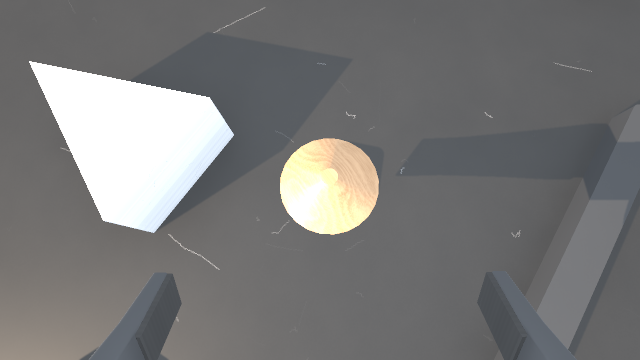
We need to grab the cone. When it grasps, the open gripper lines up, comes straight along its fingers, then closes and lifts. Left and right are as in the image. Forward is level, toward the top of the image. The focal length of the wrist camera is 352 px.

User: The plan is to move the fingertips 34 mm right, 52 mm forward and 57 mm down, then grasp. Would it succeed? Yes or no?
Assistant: No
